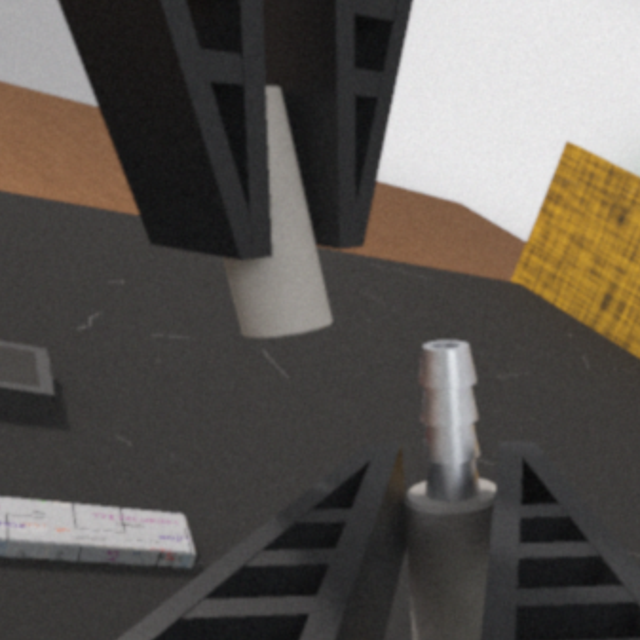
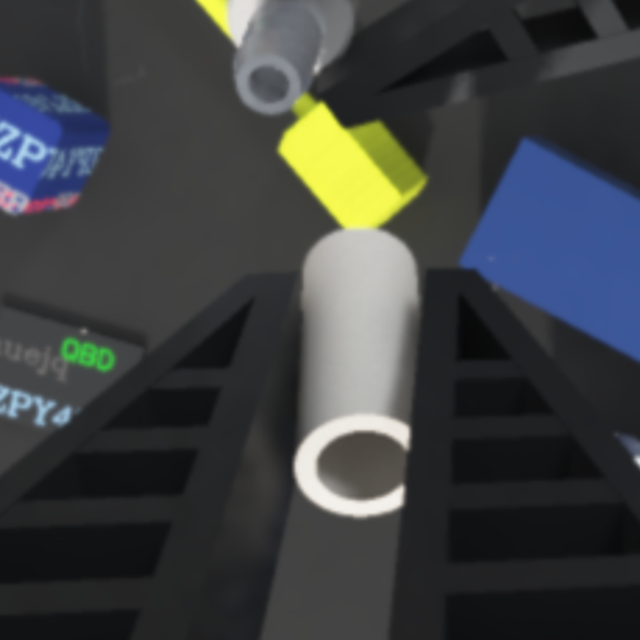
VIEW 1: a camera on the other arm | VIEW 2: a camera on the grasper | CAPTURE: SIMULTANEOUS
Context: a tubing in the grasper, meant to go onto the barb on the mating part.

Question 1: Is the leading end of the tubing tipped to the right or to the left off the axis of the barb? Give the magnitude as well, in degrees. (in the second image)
Left, 5 degrees
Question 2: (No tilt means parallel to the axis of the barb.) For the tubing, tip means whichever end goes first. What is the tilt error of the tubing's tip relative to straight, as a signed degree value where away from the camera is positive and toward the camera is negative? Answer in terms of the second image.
-6°
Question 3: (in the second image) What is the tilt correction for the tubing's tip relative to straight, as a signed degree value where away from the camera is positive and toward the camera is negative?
+6°
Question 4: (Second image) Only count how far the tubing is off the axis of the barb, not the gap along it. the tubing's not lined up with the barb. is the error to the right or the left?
to the right
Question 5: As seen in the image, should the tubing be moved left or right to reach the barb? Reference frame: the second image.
Left
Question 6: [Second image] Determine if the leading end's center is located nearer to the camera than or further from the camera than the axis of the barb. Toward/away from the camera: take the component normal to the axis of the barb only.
Further
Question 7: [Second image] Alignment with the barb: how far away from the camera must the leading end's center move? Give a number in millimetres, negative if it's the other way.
-18.5
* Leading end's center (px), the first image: x=288, y=329
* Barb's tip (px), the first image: x=445, y=345
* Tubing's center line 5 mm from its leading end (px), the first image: x=280, y=295
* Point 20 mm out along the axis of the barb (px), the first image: x=438, y=201
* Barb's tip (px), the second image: x=268, y=84
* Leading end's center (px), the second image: x=360, y=273
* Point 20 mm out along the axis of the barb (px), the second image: x=244, y=158
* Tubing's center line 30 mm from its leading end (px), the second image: x=363, y=450
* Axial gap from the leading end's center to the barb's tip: 1.5 mm
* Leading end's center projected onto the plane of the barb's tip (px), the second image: x=361, y=266
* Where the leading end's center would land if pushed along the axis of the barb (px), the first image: x=289, y=339
